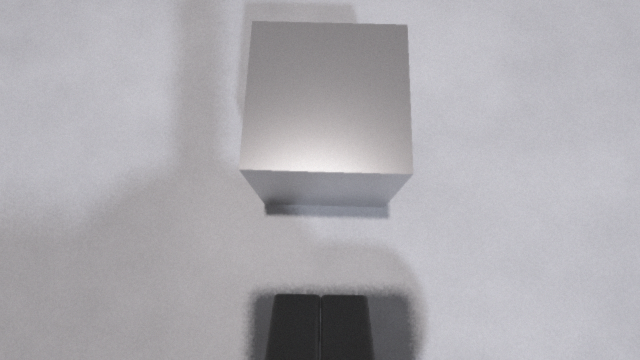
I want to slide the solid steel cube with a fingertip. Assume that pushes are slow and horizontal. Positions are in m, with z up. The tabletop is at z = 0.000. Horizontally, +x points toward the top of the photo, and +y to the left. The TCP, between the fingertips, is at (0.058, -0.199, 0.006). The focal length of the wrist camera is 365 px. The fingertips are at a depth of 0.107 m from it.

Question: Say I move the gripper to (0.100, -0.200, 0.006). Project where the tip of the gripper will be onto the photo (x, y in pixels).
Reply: (325, 166)

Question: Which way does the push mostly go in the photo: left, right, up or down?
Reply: up

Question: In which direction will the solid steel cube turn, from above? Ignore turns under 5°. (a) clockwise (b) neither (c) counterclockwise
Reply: b
